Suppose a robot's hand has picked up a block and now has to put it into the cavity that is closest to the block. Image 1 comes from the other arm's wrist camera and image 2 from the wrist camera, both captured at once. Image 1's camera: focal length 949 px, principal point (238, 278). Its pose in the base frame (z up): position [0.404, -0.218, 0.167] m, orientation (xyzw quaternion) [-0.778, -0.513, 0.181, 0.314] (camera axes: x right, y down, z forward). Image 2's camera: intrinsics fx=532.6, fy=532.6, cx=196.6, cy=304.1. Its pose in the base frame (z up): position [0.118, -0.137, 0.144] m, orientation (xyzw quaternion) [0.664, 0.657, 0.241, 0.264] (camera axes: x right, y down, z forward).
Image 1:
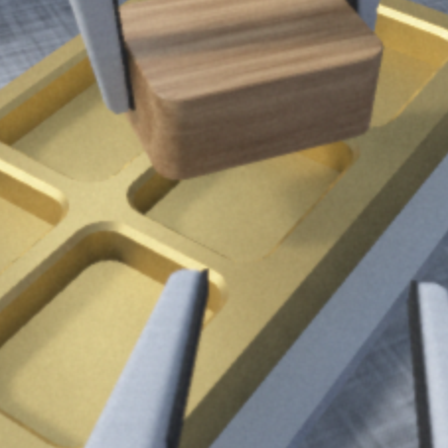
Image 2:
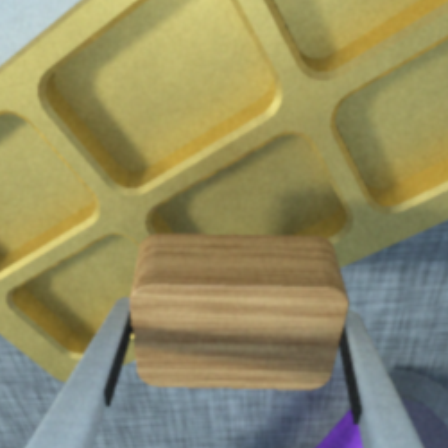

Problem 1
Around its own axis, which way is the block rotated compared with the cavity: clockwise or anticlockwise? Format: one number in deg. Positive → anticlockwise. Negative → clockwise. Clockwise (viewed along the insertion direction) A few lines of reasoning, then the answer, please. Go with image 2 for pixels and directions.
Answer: Across its leading end, its midline runs from (143, 286) to (325, 289)
Matched to the cavity, that would run from (160, 322) to (317, 248)
So it's rolled about 33° clockwise
Answer: -33
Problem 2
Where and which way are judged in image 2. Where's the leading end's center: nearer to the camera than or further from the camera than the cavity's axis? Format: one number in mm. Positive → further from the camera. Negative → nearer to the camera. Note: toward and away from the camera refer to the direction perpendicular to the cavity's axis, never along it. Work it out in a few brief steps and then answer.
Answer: Image 2: leading end at (234, 288), cavity at (248, 223)
Image 1: leading end at (242, 109), cavity at (246, 171)
Let g be the gap along the axis, d the offset away from image 2's camera, and s the offset to the right in image 2
s ≈ -6.0 mm
In image 2 it looks 19.7 mm out along the axis: 0.55 g + 0.83 d + 0.02 s = 19.7
In image 1 it looks 15.6 mm out along the axis: 0.75 g - 0.56 d + 0.34 s = 15.6
Solving: g = 27.7 mm, d = 5.5 mm
Answer: 5.5
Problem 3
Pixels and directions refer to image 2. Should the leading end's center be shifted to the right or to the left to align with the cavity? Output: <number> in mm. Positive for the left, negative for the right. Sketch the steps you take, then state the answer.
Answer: Leading end at (234, 288), cavity at (248, 223)
Gap along the axis ≈ 27.6 mm
Pushed straight in, it lands at (232, 238)
Its miss has a component of 17.2 px to the left
Scale that way ≈ 2.86 px/mm
Offset = 17.2 / 2.86 = 6.0 mm
Answer: -6.0
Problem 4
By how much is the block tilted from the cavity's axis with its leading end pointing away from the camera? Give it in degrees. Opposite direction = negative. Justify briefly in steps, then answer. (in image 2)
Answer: If it were straight, the block would be seen about 40° from end-on
It's seen about 40° from end-on
Its back end leans 40 - 40 = 0°
Answer: 0
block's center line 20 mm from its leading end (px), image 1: (245, 43)
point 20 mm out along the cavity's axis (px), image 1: (250, 115)
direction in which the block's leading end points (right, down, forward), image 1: [-0.04, 0.67, 0.74]
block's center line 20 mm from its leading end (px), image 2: (235, 332)
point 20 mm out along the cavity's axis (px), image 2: (251, 258)
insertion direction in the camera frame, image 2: [0.03, -0.67, 0.74]
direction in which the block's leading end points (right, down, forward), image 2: [0.03, -0.67, 0.74]
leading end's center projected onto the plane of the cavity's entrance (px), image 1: (238, 189)
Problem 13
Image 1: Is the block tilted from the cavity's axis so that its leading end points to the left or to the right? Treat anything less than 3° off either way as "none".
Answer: none
